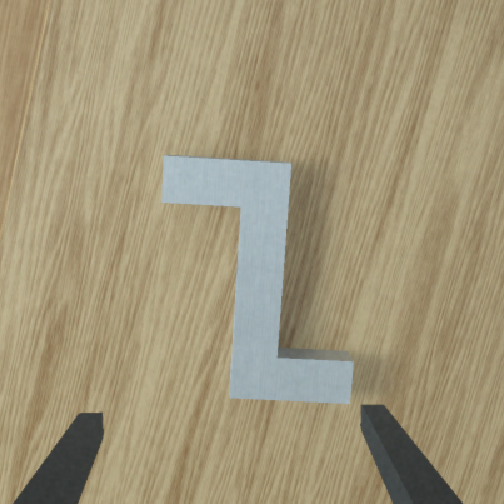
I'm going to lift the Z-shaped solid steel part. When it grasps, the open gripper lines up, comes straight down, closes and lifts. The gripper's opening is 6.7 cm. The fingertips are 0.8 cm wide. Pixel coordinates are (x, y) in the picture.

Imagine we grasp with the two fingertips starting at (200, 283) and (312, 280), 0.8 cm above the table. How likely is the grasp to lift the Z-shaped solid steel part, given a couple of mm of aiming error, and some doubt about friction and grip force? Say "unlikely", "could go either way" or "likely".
likely
